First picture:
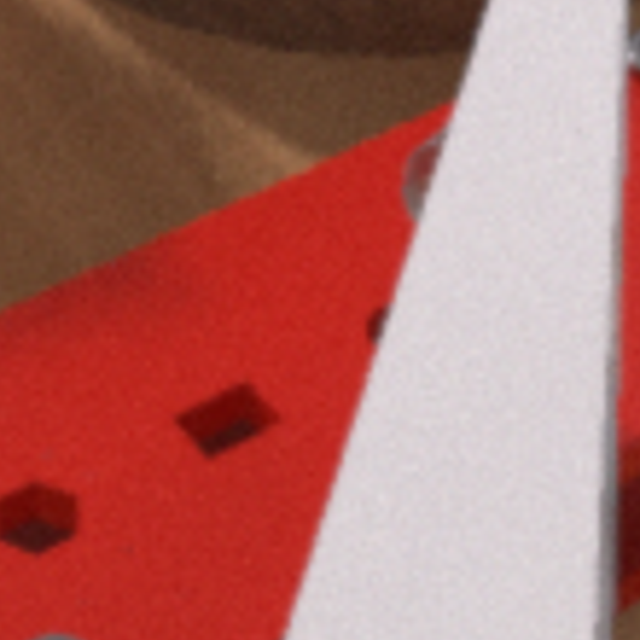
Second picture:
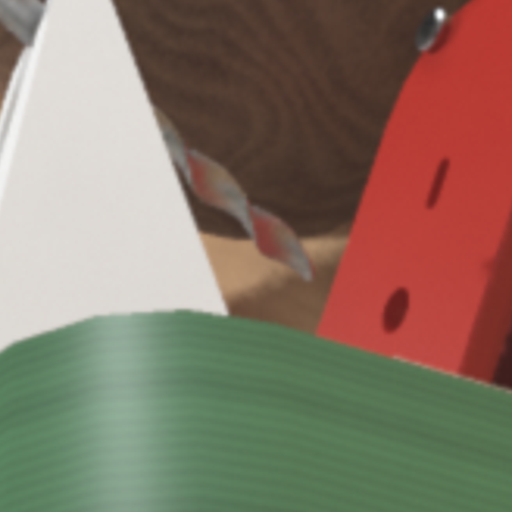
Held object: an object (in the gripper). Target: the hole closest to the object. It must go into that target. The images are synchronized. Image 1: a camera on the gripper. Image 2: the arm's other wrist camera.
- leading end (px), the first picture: (416, 202)
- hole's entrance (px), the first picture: (404, 329)
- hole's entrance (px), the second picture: (395, 310)
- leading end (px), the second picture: (306, 269)
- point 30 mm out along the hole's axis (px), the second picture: (152, 211)
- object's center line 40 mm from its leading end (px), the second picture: (56, 44)
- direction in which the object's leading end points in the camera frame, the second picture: [0.68, 0.62, 0.39]
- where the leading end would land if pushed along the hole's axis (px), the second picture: (393, 304)
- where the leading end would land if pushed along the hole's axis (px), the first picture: (404, 318)
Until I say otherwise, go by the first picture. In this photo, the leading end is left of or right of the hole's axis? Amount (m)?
0.000 m
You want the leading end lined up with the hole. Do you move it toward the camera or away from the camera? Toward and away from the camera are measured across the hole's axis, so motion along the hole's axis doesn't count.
toward
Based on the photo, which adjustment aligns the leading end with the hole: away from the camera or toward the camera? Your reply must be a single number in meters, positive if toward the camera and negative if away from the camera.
0.001
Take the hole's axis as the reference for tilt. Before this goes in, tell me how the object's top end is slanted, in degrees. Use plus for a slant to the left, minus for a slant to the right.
-20.3°
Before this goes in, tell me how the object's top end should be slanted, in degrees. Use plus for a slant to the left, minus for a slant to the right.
+20.3°
